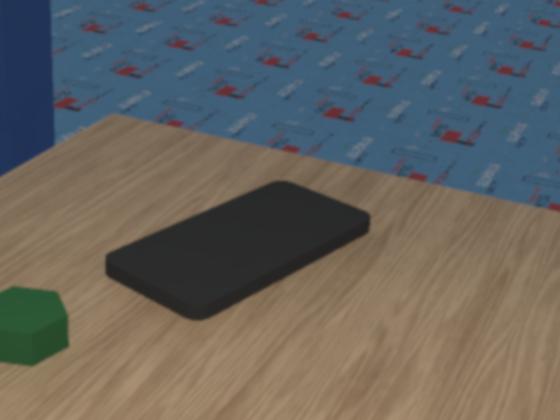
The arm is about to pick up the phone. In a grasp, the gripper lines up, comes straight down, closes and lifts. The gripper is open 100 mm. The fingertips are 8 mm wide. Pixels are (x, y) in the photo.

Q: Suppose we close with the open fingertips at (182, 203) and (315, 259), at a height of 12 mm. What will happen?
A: The fingers miss it, and close on air.
